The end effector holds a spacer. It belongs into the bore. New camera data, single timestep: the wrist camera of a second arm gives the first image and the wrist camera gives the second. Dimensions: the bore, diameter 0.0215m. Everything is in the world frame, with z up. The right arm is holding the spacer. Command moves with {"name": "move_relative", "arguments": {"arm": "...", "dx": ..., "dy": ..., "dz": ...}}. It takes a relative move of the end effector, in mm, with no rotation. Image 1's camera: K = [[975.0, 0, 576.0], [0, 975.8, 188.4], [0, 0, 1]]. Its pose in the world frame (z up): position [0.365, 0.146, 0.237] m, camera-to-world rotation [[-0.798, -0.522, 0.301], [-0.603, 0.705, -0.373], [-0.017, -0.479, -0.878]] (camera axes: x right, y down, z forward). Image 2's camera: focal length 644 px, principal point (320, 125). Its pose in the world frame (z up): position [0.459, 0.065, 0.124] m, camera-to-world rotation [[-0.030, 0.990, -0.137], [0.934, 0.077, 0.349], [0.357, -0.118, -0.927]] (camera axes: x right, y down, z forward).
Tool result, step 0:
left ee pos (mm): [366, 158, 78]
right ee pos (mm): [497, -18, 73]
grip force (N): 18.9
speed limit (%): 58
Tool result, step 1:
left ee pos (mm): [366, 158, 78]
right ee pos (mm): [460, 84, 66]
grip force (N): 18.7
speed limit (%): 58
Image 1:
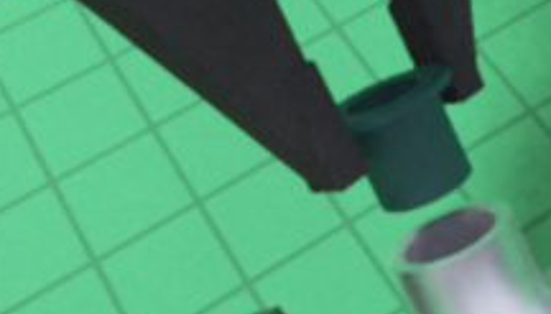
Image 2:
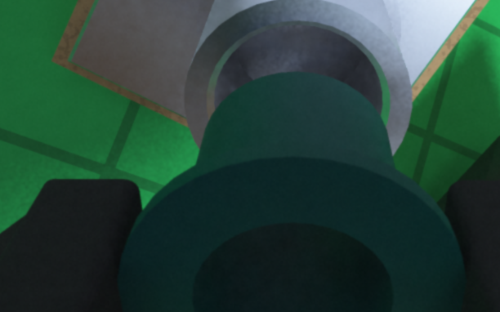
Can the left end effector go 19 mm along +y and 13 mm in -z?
{"name": "move_relative", "arguments": {"arm": "left", "dx": 0, "dy": 19, "dz": -13}}

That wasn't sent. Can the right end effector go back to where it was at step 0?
{"name": "move_relative", "arguments": {"arm": "right", "dx": 37, "dy": -102, "dz": 7}}
